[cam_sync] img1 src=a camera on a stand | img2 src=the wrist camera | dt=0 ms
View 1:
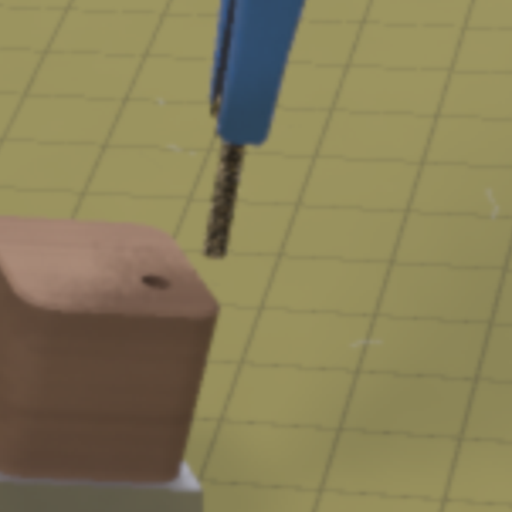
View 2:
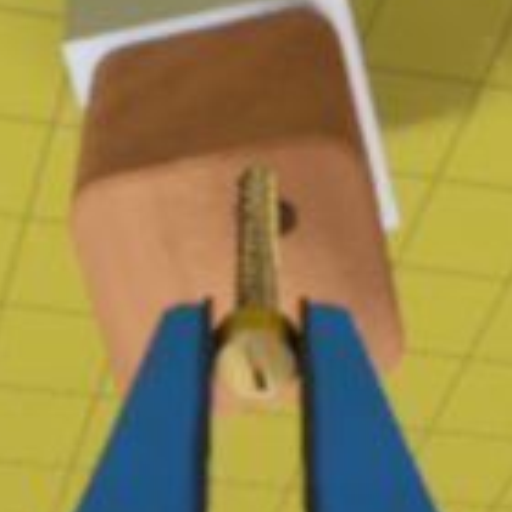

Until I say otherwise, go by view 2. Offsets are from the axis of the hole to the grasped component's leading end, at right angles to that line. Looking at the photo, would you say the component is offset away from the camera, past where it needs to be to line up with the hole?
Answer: No
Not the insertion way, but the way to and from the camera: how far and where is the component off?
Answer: 8.4 mm too close to the camera
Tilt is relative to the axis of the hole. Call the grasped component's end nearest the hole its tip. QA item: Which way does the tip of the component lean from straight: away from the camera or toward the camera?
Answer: The tip leans 3° toward the camera.
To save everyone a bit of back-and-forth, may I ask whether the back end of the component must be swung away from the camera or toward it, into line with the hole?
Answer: Toward
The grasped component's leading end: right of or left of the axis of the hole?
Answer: left
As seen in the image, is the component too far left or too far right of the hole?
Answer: Too far left
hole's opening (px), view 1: (156, 282)
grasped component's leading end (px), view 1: (214, 255)
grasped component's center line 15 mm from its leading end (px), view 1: (229, 167)
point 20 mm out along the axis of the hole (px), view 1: (183, 166)
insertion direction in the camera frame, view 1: [-0.15, 0.88, 0.45]
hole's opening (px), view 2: (276, 218)
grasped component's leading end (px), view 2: (256, 178)
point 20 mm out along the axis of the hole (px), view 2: (285, 344)
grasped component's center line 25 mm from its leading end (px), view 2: (256, 356)
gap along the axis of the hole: 5.0 mm
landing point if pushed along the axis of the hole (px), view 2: (254, 151)
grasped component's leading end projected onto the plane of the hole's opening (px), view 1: (207, 283)
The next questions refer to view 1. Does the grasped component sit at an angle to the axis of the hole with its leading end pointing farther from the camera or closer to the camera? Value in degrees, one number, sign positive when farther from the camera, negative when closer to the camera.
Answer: -1
